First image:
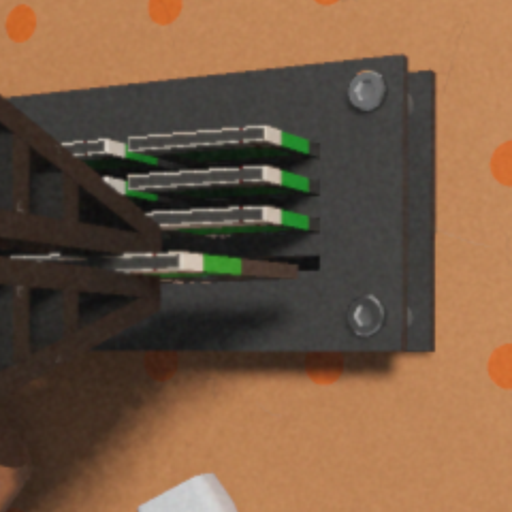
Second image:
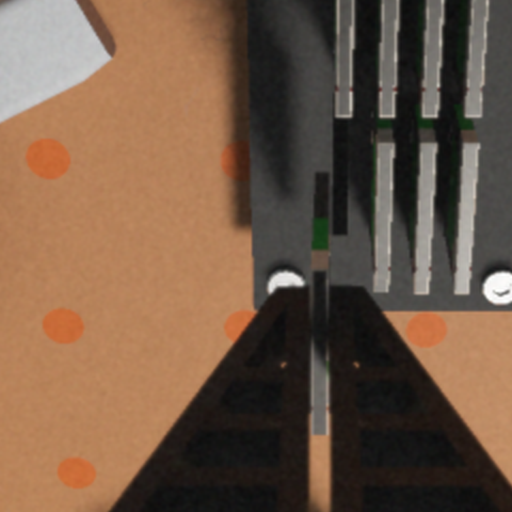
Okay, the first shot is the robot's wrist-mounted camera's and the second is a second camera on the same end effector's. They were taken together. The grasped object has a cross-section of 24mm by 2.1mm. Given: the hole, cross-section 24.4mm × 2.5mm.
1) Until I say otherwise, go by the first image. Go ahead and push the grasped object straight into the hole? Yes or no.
No. Swing the grasped object's tail end 2.1 deg nearer to the camera, pivoting on its leading end. Move the grasped object 2.1 mm toward the top of the picture and 5.4 mm further from the camera. Then push it straight in.

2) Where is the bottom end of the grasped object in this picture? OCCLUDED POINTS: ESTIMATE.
(227, 274)

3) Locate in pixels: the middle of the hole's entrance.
(252, 264)

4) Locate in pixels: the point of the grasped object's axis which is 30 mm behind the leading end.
(112, 265)

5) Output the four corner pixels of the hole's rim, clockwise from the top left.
(187, 259), (319, 254), (319, 270), (187, 274)

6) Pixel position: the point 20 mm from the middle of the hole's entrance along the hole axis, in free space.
(191, 256)

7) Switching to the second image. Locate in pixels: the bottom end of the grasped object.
(322, 247)

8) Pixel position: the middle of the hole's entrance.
(340, 166)

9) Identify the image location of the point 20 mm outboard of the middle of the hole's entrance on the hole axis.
(342, 222)

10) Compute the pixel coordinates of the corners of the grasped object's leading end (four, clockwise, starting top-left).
(315, 171), (329, 171), (329, 319), (315, 319)

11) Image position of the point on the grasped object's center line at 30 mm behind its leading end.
(319, 347)

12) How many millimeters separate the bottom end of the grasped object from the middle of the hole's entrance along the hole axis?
17.9 mm

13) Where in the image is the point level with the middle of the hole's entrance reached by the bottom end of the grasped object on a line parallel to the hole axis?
(322, 195)

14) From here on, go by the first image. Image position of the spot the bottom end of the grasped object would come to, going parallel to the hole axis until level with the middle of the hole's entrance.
(279, 281)

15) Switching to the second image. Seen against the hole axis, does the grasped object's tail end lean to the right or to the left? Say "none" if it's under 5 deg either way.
none

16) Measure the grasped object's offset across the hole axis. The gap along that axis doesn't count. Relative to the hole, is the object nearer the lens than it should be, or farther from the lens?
Farther
